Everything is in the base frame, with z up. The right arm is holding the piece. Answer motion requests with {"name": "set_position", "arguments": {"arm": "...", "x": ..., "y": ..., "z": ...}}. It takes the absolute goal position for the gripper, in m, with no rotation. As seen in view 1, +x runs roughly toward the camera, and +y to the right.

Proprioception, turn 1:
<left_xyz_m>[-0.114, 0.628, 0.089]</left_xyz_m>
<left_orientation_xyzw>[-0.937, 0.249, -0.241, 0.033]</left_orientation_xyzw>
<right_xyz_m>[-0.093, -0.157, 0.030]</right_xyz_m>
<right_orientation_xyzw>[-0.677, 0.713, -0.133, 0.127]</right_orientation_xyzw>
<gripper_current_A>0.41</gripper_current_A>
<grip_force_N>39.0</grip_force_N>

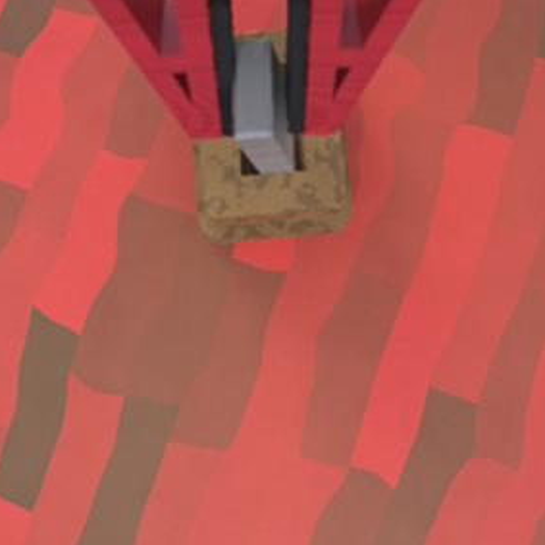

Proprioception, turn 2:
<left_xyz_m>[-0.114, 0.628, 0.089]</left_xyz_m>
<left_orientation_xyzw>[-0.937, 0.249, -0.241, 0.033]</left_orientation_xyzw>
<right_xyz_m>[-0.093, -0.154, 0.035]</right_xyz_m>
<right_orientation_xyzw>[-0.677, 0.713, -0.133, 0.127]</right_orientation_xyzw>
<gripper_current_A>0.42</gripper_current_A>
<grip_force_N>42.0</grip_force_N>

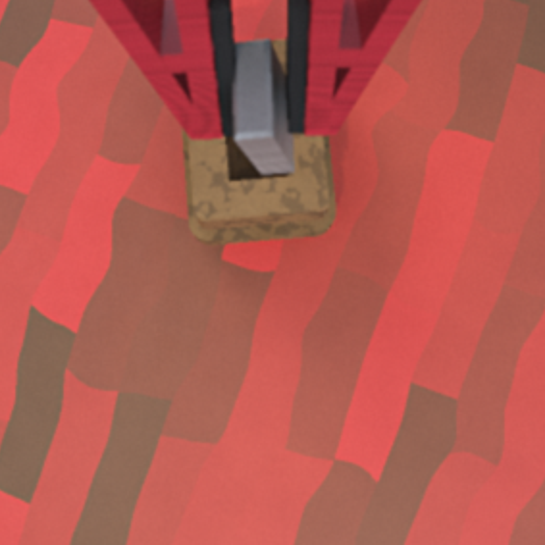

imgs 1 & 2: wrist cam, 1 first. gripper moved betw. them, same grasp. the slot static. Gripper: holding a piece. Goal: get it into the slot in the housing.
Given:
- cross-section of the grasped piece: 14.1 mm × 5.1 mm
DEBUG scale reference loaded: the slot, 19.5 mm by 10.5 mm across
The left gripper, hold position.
{"name": "set_position", "arguments": {"arm": "left", "x": -0.114, "y": 0.628, "z": 0.089}}
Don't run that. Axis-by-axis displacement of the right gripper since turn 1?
[0.000, 0.003, 0.005]
